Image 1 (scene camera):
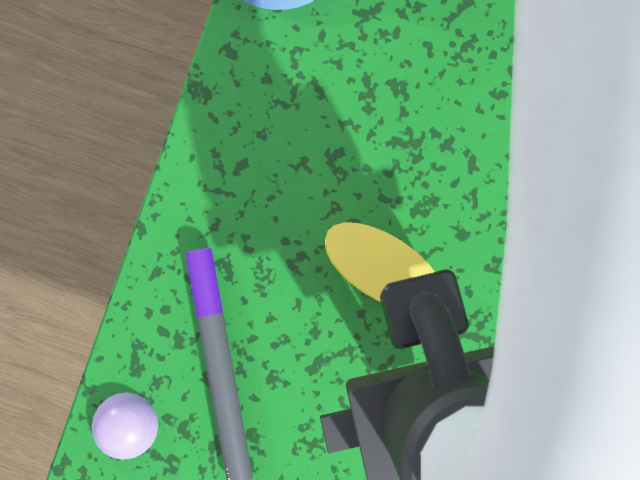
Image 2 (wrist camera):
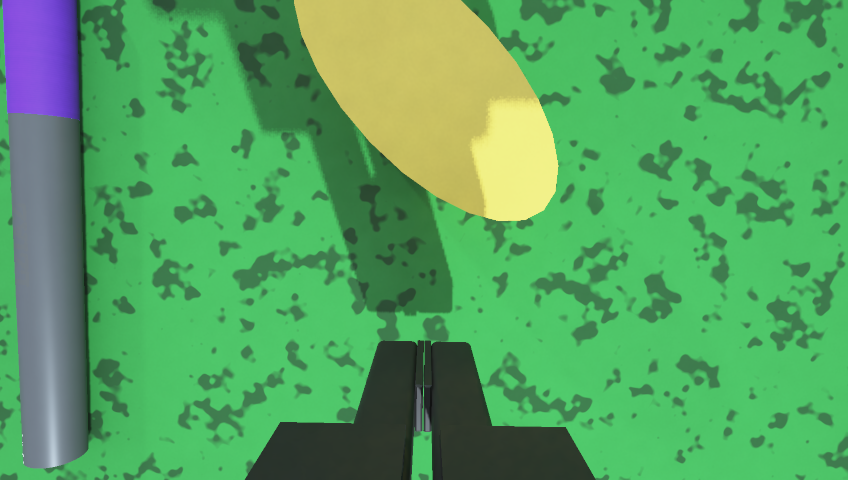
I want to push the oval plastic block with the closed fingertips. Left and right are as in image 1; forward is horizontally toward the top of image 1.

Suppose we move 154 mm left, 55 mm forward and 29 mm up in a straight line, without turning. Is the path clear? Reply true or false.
true
